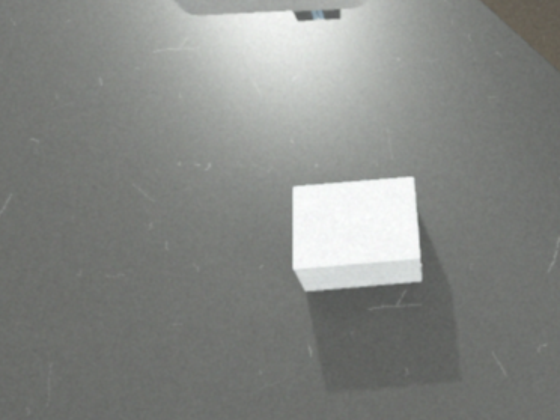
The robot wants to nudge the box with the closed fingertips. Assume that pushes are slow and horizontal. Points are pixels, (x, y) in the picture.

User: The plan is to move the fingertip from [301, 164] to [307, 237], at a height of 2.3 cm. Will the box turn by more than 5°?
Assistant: Yes
